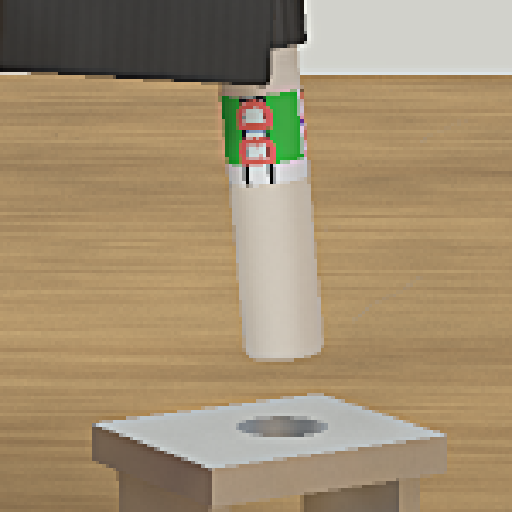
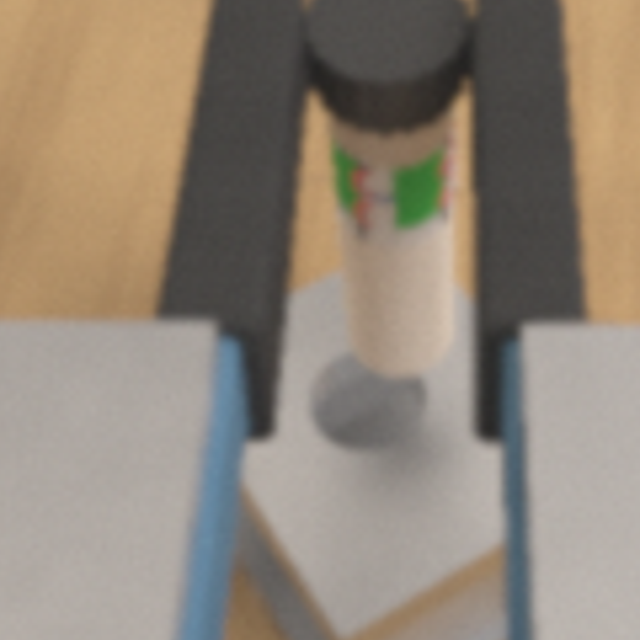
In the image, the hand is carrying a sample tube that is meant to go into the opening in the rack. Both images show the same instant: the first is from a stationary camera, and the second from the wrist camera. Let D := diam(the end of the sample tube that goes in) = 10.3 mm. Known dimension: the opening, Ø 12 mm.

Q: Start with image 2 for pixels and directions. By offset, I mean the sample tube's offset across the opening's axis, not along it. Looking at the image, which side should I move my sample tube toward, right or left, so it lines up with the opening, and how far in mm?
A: Left, 4 mm

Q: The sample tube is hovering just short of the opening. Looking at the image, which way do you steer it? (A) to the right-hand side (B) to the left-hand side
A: B

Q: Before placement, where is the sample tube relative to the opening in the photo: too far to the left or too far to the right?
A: It's too far to the right.

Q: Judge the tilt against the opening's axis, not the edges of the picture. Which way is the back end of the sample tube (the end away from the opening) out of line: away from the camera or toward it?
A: Toward it

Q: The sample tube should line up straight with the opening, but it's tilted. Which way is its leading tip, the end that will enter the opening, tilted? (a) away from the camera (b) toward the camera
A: a
